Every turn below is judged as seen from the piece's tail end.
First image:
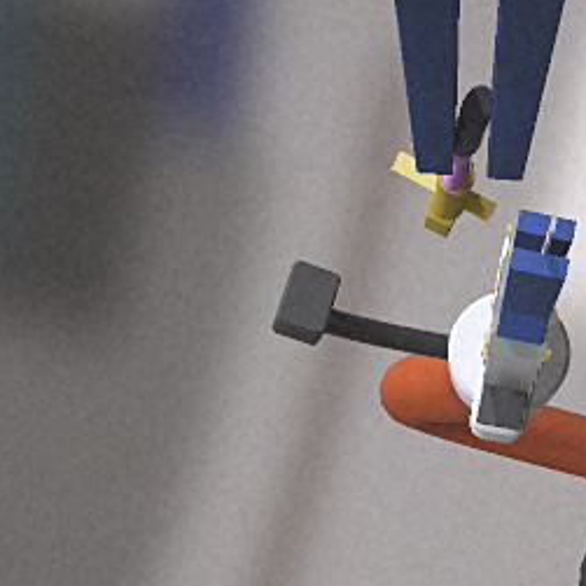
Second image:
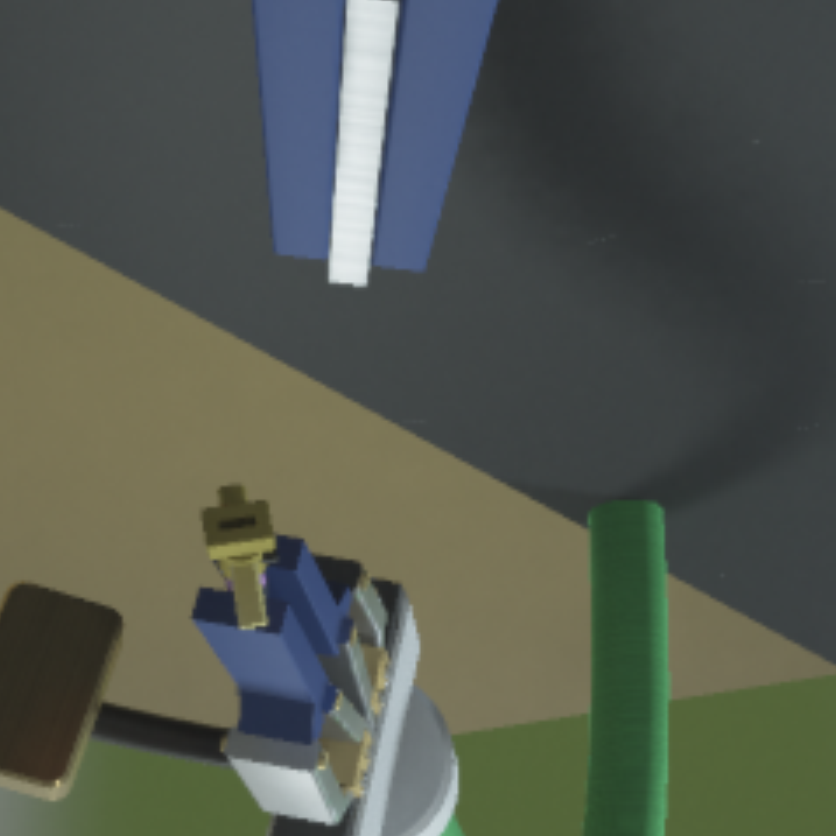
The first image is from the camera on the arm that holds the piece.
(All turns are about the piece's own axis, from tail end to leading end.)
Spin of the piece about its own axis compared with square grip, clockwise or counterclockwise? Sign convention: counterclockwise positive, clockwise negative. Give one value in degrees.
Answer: -23
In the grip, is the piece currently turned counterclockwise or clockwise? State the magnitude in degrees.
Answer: 23° clockwise
